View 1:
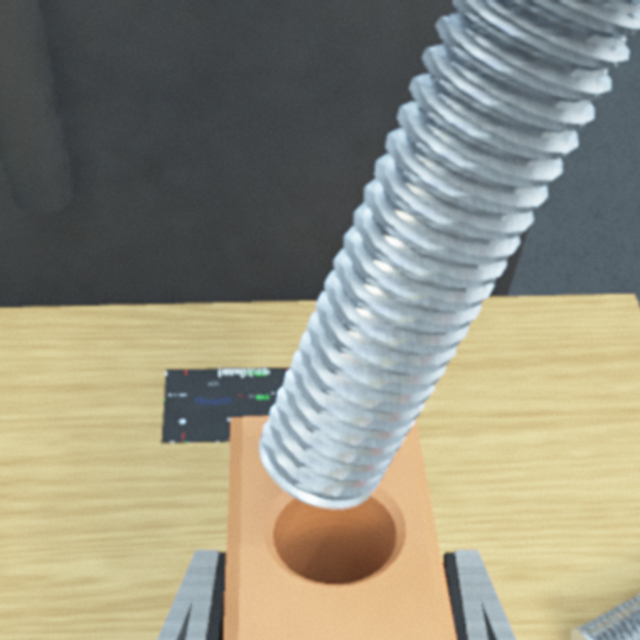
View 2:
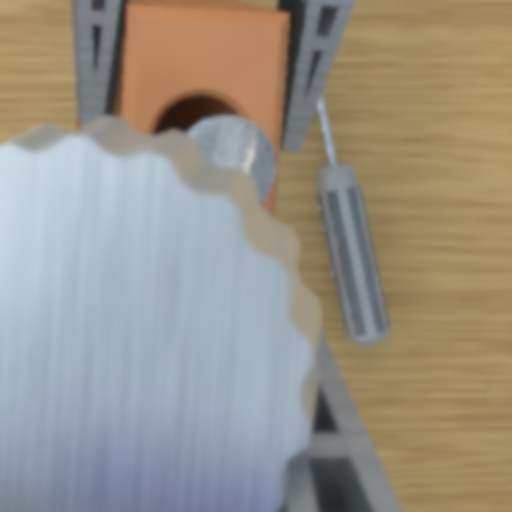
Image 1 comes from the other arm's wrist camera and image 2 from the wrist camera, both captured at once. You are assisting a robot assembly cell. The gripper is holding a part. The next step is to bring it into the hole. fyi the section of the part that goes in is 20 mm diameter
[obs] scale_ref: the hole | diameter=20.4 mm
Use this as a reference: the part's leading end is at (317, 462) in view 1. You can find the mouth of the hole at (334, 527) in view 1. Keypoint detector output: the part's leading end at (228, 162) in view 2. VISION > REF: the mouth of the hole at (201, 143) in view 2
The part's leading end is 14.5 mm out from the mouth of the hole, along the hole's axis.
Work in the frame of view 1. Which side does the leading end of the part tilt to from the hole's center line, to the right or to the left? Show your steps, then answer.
Leading end at (317, 462)
50 mm back along its center line: (458, 182)
If it were straight, that would be at (314, 164)
The difference has a component of 146.1 px to the right
At about 8.57 px/mm, that's 146.1 / 8.57 = 17.0 mm
Its tail end leans asin(17.0 / 50) = 20° that way, so its leading end points to the left
So: Left

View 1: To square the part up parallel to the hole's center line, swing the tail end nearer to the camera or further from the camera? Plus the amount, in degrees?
2° nearer

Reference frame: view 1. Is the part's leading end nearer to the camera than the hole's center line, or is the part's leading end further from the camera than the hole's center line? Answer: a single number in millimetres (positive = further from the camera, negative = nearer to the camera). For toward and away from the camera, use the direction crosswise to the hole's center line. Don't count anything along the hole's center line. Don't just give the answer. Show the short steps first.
View 1: leading end at (317, 462), hole at (334, 527)
View 2: leading end at (228, 162), hole at (201, 143)
Let g be the gap along the axis, d the offset away from view 1's camera, and s the offset to the right in view 1
s ≈ -2.7 mm
In view 1 it looks 9.8 mm out along the axis: 0.63 g + 0.78 d + 0.01 s = 9.8
In view 2 it looks -0.8 mm across the axis (down is positive): 0.81 d + 0.59 s = -0.8
Solving: g = 14.4 mm, d = 1.0 mm
So: +1.0

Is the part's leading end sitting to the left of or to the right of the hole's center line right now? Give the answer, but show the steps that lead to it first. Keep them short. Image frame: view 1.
Leading end at (317, 462), hole at (334, 527)
Gap along the axis ≈ 14.5 mm
Pushed straight in, it lands at (318, 523)
Its miss has a component of 16.5 px to the left
Scale that way ≈ 6.11 px/mm
Offset = 16.5 / 6.11 = 2.7 mm
So: Left
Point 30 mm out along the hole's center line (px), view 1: (336, 391)
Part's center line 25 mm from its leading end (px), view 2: (209, 187)
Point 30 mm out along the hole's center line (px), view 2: (232, 172)
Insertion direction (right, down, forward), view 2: [-0.10, -0.09, 0.99]
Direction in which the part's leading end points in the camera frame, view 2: [0.24, -0.08, 0.97]
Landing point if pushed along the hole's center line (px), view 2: (213, 149)

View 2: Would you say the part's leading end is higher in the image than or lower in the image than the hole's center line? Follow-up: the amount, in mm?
1.2 mm lower
